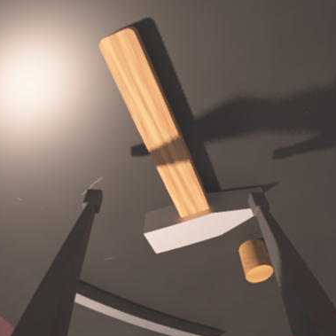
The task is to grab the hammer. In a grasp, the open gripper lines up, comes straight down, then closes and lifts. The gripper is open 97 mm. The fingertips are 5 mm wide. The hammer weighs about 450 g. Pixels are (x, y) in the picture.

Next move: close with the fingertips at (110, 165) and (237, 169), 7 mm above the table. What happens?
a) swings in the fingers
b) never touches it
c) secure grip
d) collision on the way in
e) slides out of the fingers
a
